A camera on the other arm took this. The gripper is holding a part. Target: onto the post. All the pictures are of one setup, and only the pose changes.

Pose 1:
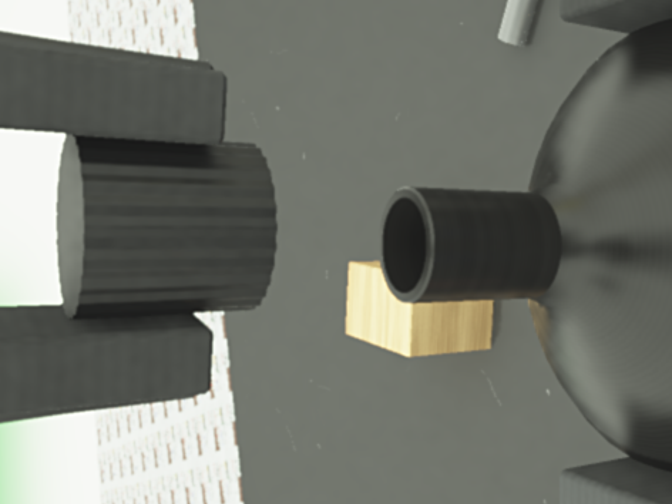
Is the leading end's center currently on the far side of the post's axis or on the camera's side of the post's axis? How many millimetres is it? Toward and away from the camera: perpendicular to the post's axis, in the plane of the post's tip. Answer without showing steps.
far side, 15 mm

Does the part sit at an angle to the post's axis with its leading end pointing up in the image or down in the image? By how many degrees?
0°

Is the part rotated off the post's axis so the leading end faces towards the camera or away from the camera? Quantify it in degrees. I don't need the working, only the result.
0°
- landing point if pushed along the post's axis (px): x=345, y=227

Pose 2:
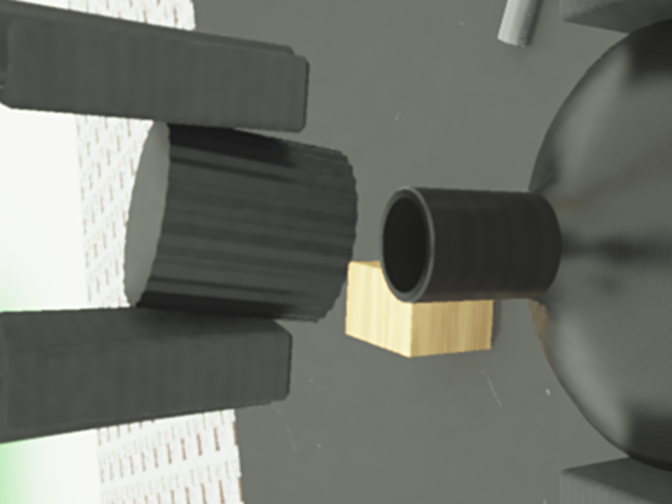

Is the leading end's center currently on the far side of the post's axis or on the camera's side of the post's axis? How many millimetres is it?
far side, 7 mm

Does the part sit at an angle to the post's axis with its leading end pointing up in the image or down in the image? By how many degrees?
down, 8°

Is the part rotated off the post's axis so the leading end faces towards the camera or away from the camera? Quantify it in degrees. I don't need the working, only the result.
towards, 2°
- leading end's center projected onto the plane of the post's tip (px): x=376, y=236

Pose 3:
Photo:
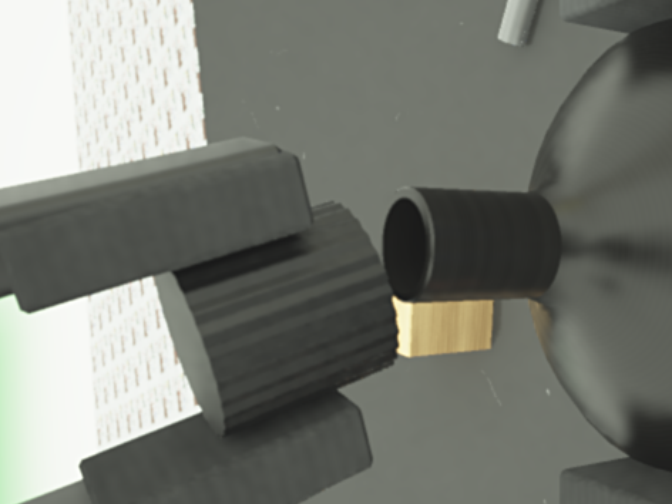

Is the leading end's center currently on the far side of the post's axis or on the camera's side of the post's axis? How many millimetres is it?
far side, 3 mm

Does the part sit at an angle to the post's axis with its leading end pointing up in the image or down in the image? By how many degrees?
up, 17°

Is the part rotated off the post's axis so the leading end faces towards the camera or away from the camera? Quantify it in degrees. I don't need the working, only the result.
towards, 4°
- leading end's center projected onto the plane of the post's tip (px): x=389, y=284

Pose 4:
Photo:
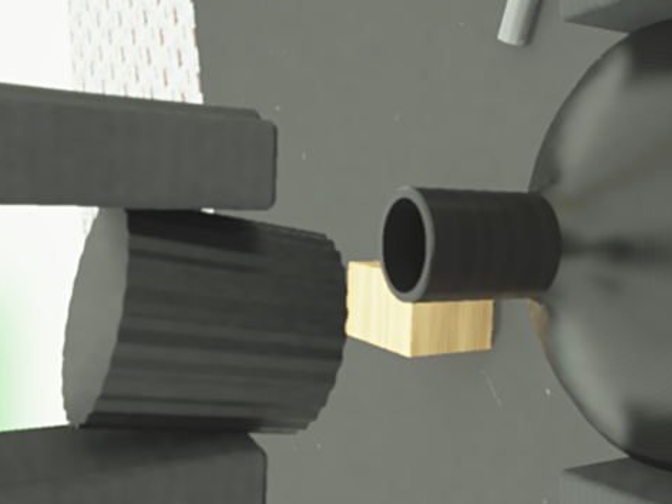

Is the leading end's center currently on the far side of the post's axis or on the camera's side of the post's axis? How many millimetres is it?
camera's side, 4 mm

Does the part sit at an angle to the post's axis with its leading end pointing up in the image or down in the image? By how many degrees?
down, 9°

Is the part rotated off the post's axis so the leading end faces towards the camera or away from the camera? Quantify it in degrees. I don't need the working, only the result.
away, 3°
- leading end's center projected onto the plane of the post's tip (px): x=422, y=323

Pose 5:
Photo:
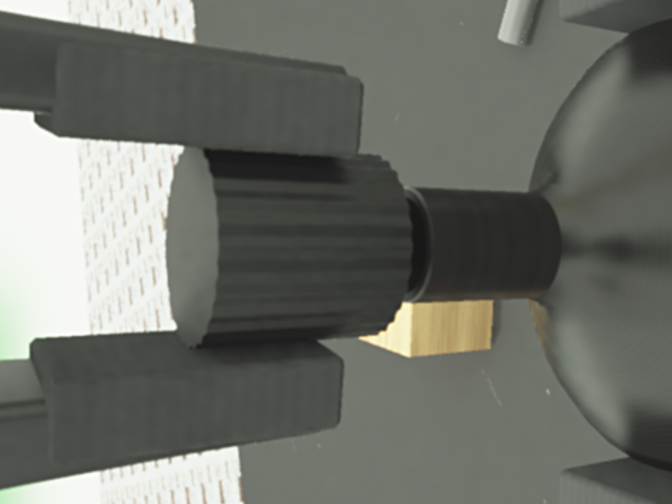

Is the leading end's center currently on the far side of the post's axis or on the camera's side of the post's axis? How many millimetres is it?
0 mm

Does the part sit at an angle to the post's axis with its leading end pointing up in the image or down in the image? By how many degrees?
0°

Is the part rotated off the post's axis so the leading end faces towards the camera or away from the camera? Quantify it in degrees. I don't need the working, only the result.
0°
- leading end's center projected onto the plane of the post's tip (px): x=403, y=245
